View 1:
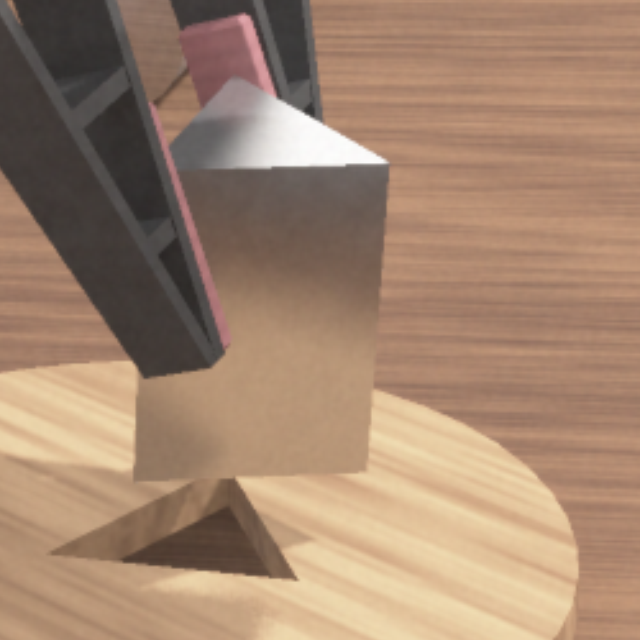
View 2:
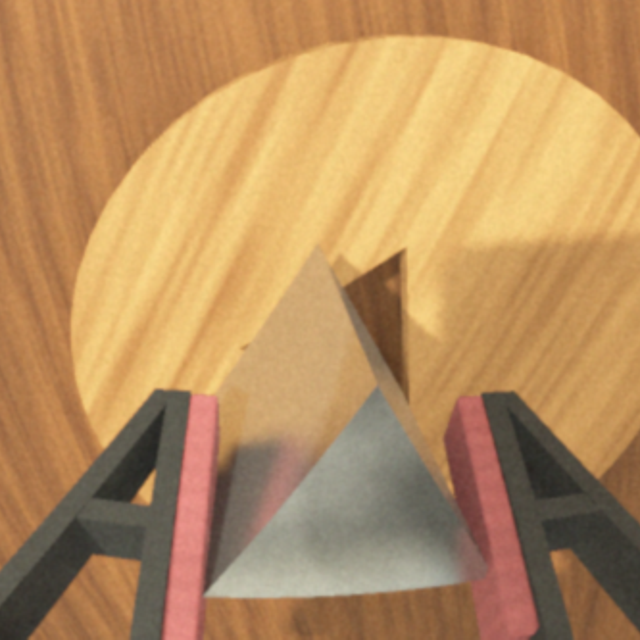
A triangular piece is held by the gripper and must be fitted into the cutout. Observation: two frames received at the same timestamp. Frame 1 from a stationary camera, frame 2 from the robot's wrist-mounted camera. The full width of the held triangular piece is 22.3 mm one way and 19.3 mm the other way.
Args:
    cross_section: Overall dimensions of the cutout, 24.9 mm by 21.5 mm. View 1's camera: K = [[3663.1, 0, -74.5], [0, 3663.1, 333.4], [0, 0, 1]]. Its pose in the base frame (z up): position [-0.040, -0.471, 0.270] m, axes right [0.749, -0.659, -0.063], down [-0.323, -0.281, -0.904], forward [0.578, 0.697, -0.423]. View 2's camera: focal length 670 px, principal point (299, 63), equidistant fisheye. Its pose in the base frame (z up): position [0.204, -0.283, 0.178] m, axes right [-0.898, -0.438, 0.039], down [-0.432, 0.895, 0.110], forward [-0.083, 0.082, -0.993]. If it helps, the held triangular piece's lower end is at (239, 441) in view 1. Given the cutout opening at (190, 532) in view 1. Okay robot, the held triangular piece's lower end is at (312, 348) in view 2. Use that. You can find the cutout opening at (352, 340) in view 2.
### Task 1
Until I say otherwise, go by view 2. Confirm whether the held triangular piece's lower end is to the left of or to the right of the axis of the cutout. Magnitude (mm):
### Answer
4.9 mm left
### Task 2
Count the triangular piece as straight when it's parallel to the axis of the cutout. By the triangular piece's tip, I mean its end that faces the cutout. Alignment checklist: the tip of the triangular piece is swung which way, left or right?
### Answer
left
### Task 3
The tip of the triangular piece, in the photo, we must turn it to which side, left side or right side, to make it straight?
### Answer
right
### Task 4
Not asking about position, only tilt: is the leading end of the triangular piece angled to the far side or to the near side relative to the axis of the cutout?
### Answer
Far side
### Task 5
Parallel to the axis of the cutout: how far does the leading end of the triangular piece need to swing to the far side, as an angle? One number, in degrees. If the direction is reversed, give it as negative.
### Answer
-5
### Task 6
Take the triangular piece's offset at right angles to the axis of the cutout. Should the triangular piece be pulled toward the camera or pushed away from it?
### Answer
pushed
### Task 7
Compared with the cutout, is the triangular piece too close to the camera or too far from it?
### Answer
Too close
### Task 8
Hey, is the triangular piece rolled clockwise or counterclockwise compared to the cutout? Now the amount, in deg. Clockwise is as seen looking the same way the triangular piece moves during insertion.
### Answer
23° counterclockwise
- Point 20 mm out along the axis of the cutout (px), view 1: (183, 343)
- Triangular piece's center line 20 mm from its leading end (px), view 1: (249, 258)
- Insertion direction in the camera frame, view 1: [0.06, 0.90, 0.42]
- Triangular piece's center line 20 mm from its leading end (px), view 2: (336, 442)
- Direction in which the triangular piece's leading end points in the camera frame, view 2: [-0.09, -0.02, 1.00]
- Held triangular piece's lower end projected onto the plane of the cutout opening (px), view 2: (309, 318)
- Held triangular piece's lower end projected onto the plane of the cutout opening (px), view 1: (241, 510)
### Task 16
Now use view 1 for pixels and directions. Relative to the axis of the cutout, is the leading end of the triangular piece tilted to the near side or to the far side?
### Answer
Far side
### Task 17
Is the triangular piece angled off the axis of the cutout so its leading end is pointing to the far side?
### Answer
Yes
